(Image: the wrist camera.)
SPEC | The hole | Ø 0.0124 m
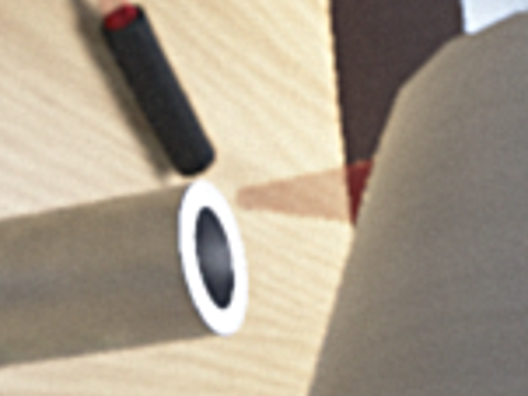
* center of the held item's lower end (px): (239, 198)
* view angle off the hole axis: 67°
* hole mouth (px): (215, 257)
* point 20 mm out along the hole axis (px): (382, 227)
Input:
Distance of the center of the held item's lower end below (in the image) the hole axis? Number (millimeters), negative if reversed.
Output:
-5.8
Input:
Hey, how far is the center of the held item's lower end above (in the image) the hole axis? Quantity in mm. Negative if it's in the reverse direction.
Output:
5.8
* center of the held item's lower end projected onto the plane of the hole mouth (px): (183, 208)
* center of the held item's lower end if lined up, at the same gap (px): (269, 248)
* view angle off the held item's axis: 65°
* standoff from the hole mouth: 6.7 mm
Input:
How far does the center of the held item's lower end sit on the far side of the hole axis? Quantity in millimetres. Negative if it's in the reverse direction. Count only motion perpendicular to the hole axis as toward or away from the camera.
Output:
-6.2
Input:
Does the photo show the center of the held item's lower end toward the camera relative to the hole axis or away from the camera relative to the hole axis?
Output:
toward
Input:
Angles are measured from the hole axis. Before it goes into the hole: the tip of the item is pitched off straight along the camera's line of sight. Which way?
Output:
Away from the lens
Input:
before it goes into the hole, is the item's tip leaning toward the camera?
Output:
no
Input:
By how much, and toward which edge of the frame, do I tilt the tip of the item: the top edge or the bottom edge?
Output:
8° toward the bottom edge
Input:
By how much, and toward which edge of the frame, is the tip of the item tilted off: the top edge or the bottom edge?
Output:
8° toward the top edge
